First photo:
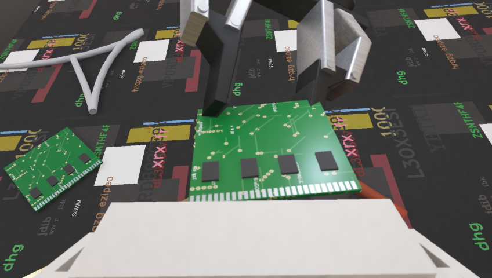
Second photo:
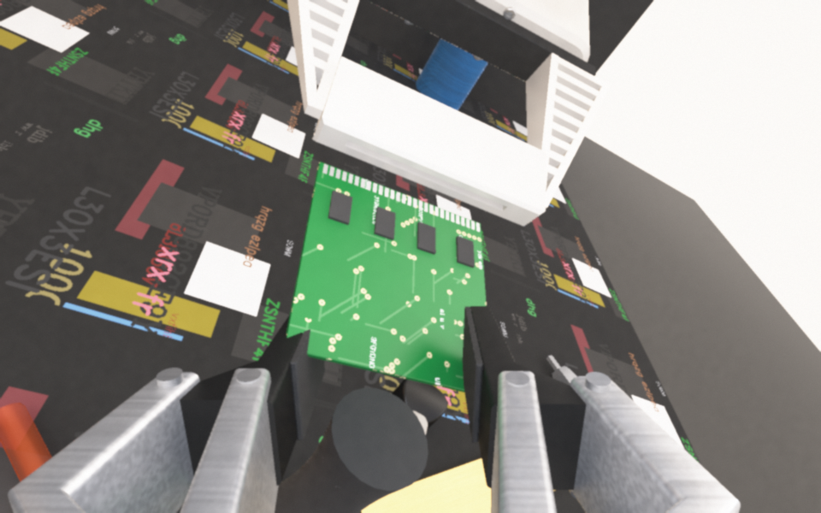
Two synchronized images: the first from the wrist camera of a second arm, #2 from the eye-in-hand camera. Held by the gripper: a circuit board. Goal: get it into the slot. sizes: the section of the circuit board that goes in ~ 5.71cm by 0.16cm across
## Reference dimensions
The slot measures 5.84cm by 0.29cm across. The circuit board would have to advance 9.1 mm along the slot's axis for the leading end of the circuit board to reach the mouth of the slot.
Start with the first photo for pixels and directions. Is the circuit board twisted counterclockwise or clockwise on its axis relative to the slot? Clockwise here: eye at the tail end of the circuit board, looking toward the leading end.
clockwise

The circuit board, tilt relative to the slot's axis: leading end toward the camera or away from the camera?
away

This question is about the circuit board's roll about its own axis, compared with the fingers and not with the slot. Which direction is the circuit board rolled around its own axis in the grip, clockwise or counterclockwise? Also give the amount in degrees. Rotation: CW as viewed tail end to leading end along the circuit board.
clockwise, 29 degrees

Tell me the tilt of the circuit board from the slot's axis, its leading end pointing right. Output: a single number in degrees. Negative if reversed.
3

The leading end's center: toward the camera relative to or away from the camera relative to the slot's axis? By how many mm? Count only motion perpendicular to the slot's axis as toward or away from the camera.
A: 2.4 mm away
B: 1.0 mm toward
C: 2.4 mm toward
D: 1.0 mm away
A

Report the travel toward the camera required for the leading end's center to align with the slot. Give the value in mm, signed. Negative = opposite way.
2.4
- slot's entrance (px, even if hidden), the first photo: [255, 212]
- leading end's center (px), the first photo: [275, 198]
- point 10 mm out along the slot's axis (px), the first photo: [254, 192]
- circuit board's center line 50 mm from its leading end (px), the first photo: [260, 116]
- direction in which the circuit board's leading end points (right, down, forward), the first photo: [0.06, 0.59, -0.80]
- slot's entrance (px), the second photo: [429, 177]
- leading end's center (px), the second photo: [404, 195]
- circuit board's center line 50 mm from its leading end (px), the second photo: [397, 339]
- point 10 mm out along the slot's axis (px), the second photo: [425, 202]
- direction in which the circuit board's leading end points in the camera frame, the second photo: [0.03, -0.81, 0.58]
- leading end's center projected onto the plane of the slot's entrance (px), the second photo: [408, 173]
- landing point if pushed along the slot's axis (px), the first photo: [277, 217]

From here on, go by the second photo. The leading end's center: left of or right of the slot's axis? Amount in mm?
left, 7.1 mm

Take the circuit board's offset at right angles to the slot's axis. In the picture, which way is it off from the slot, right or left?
left
